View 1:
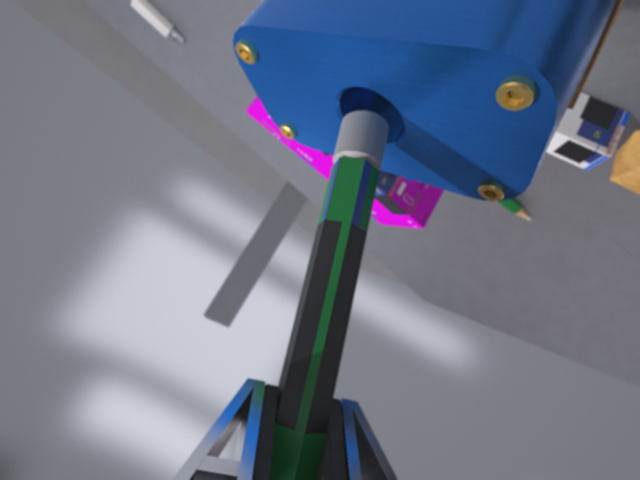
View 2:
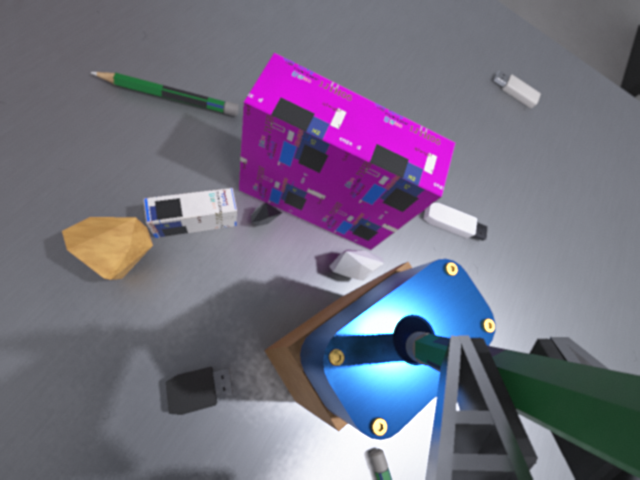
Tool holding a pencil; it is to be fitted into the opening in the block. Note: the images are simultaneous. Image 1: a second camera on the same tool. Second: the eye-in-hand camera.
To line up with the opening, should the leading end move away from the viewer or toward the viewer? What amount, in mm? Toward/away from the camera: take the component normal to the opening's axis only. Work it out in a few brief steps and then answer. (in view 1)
View 1: leading end at (366, 121), opening at (369, 119)
View 2: leading end at (419, 346), opening at (414, 339)
Let g be the gap along the axis, d the offset away from view 1's camera, and s the offset to the right in view 1
s ≈ -0.2 mm
In view 1 it looks 0.6 mm out along the axis: 0.82 g + 0.57 d = 0.6
In view 2 it looks 2.1 mm across the axis (down is positive): -1.0 d + 0.04 s = 2.1
Solving: g = 2.2 mm, d = -2.1 mm
Answer: 2.1 mm away

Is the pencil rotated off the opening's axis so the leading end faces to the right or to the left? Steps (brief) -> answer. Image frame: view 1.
Leading end at (366, 121)
50 mm back along its center line: (302, 401)
If it were straight, that would be at (206, 359)
The difference has a component of 101.6 px to the right
At about 6.47 px/mm, that's 101.6 / 6.47 = 15.7 mm
Its back end leans asin(15.7 / 50) = 18° that way, so its leading end points to the left
Answer: left

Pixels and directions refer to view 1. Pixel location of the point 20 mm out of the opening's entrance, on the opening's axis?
(315, 199)

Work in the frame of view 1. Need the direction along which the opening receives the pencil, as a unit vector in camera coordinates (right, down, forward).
[0.53, -0.82, 0.24]

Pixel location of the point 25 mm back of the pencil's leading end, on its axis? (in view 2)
(447, 356)

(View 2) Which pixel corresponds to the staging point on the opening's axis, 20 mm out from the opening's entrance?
(456, 341)

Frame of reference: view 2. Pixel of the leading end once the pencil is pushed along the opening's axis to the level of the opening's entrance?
(415, 346)

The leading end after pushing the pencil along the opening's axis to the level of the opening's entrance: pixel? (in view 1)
(371, 113)
